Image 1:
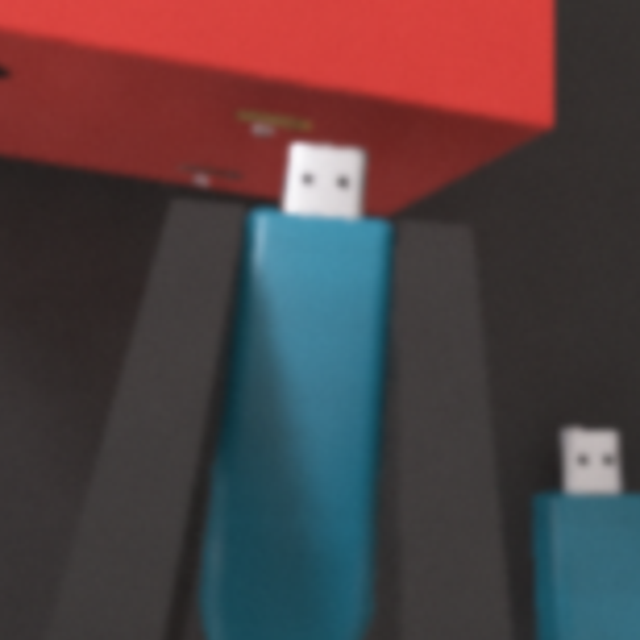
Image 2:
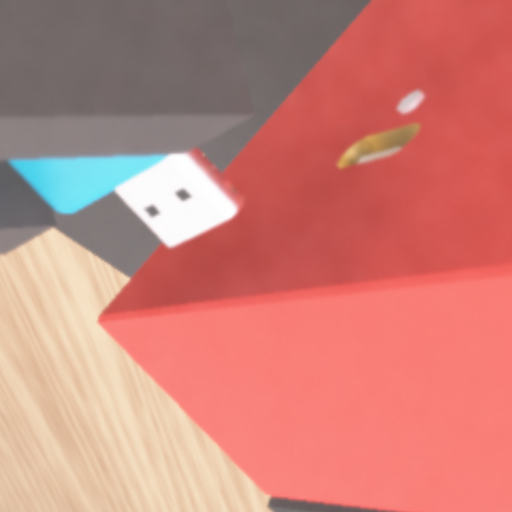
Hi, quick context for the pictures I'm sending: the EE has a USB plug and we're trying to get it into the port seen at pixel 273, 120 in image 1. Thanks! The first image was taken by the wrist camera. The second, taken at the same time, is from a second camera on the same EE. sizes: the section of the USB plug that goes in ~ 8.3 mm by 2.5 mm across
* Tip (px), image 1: (327, 148)
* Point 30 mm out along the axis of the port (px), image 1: (236, 442)
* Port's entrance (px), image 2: (377, 145)
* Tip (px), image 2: (207, 224)
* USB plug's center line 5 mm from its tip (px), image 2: (159, 174)
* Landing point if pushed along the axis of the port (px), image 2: (253, 273)
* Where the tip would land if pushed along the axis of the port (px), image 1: (332, 97)

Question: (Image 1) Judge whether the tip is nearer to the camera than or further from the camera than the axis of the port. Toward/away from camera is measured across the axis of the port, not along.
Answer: Nearer

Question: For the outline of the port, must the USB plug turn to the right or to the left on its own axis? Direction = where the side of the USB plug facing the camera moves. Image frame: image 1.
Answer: Right

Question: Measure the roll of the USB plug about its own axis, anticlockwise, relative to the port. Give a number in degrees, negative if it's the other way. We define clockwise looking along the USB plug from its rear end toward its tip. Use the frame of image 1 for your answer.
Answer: 17
